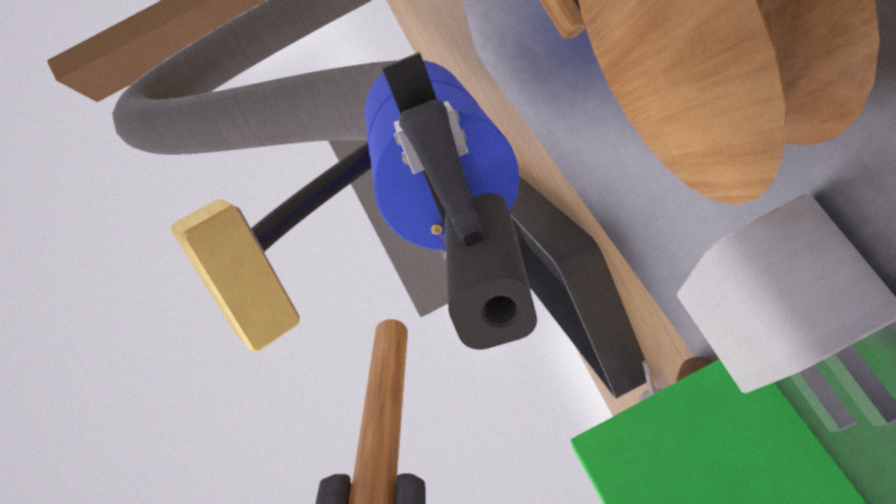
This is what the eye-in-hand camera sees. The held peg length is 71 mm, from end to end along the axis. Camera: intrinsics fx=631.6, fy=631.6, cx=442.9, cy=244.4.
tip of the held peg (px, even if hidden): [391, 329]
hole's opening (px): [500, 311]
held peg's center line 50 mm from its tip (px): [374, 482]
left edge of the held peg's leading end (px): [379, 330]
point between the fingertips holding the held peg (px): [373, 483]
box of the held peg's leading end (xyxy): [379, 319, 404, 339]
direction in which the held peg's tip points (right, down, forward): [0.00, -0.48, 0.88]
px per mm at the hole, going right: 3.7
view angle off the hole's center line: 34°
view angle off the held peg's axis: 37°
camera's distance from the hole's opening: 17.4 cm
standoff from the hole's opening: 0.6 cm
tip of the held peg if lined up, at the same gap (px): [502, 323]
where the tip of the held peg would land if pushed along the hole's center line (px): [393, 317]
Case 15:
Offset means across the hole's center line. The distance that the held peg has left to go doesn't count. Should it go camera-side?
Yes.
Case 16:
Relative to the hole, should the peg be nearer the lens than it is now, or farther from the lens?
Nearer
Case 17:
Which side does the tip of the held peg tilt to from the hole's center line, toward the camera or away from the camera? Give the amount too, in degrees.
toward, 1°
